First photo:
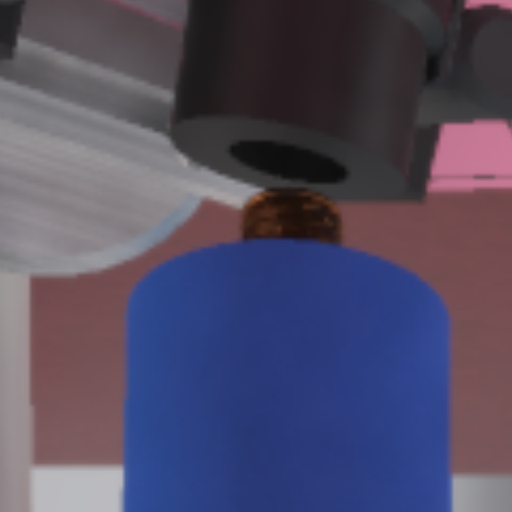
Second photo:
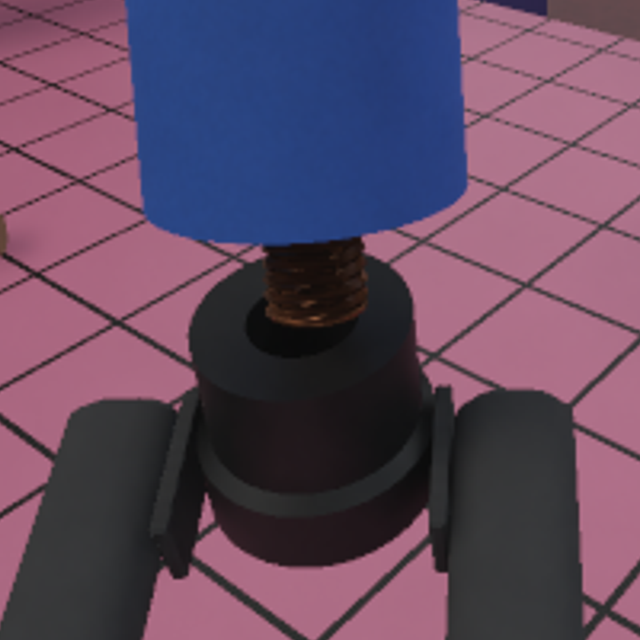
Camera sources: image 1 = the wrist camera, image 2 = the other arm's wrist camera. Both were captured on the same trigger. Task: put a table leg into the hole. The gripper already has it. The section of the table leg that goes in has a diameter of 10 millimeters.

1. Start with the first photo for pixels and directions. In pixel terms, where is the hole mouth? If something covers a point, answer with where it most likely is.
(289, 162)

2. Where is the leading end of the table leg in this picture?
(292, 213)

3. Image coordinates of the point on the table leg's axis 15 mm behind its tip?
(291, 352)

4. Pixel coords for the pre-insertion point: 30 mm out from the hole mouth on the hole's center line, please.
(239, 475)

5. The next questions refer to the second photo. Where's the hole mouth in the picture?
(302, 317)

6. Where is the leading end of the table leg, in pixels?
(318, 308)

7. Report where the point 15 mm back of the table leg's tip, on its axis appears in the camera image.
(307, 160)

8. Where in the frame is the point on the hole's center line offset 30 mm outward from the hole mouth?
(261, 60)

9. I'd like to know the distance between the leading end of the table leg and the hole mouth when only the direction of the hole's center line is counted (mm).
4 mm

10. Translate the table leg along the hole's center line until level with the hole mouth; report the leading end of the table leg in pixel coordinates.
(322, 337)

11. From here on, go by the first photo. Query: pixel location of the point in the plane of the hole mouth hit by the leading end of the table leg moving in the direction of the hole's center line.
(298, 175)

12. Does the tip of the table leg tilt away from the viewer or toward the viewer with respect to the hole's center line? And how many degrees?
away, 18 degrees

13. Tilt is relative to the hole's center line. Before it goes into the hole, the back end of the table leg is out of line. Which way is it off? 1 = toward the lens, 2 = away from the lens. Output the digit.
1

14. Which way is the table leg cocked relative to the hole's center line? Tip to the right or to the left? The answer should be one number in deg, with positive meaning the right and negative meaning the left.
-7

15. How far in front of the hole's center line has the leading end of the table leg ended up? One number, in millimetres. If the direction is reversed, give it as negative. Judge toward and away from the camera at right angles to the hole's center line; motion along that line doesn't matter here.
-4

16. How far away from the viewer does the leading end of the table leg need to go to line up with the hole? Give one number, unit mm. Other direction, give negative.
-4
